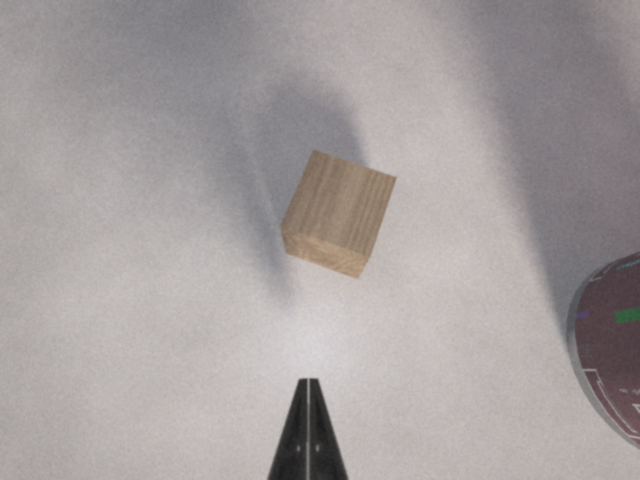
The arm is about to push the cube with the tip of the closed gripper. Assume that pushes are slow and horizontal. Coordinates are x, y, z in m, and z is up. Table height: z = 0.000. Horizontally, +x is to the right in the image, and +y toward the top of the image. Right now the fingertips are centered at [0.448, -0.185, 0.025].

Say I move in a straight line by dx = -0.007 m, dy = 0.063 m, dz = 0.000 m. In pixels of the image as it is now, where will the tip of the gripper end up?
[288, 195]

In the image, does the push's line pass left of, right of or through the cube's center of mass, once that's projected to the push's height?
Left of it

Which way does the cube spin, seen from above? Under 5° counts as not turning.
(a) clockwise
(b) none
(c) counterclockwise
a

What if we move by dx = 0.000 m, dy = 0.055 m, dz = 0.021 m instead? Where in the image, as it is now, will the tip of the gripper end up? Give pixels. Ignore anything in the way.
[310, 187]
